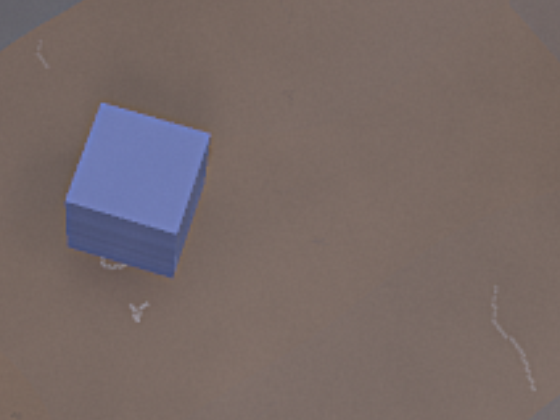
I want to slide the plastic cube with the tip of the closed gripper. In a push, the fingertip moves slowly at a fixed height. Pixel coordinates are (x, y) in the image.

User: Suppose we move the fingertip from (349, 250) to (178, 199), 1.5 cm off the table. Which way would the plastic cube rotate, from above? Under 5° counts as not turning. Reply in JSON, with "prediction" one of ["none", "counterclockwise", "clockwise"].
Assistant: {"prediction": "none"}
